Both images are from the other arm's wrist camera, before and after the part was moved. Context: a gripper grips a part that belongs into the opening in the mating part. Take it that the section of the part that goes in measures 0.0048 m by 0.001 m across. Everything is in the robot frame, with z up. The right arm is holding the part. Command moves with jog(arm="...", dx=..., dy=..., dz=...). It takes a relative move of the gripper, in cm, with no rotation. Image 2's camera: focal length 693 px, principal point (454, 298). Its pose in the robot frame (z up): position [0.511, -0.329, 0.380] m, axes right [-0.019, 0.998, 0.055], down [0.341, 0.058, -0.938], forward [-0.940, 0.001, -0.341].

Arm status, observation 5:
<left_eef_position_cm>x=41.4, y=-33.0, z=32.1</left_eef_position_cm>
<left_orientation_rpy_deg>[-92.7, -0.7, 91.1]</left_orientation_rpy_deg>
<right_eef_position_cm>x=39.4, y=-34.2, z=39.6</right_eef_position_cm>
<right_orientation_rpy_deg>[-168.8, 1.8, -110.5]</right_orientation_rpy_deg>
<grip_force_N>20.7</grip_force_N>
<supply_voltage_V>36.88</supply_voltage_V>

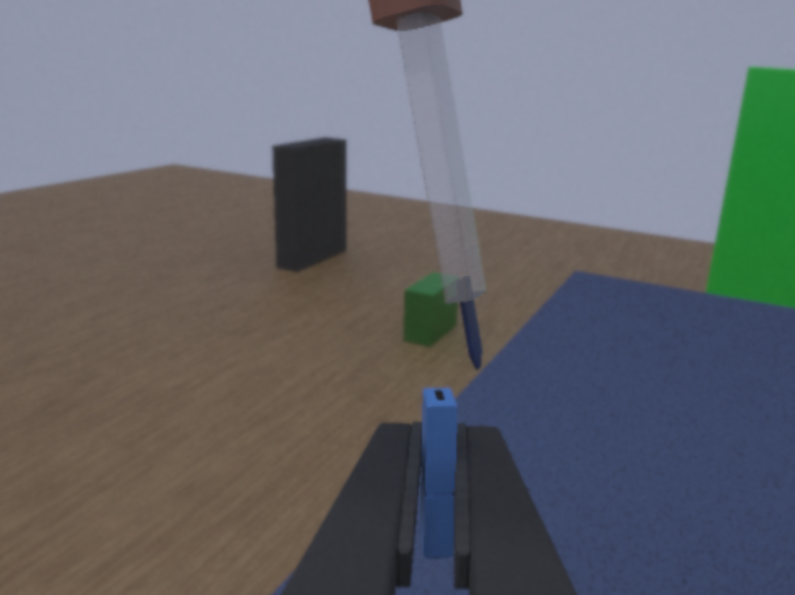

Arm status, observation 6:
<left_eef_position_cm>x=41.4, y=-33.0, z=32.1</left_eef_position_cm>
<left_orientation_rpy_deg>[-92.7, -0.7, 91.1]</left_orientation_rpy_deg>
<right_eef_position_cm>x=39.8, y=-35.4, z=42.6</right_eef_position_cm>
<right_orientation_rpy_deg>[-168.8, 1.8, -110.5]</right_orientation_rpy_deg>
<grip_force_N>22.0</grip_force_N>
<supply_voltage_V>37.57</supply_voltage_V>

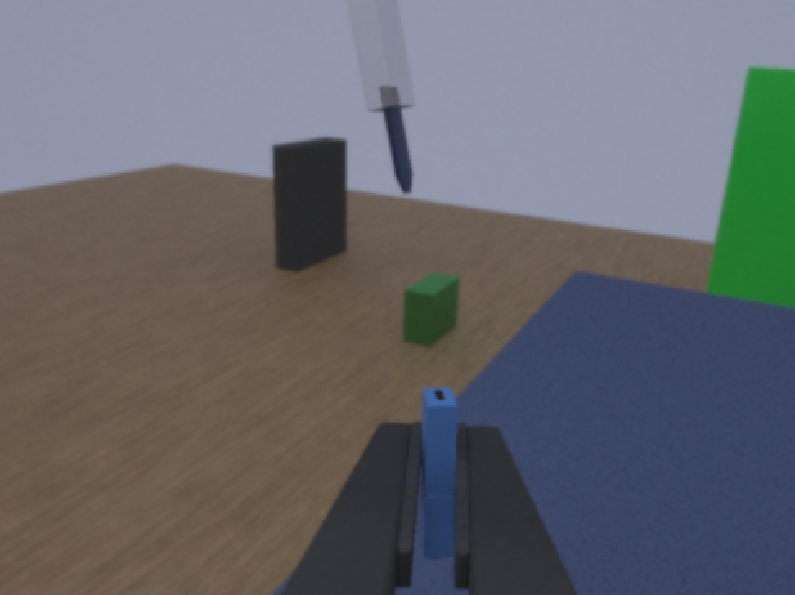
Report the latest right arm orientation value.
[-168.8, 1.8, -110.5]
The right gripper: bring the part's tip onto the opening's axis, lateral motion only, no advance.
jog(arm="right", dx=0.6, dy=0.6, dz=0.1)
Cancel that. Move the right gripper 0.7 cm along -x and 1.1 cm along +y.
jog(arm="right", dx=-0.7, dy=1.1, dz=0.0)
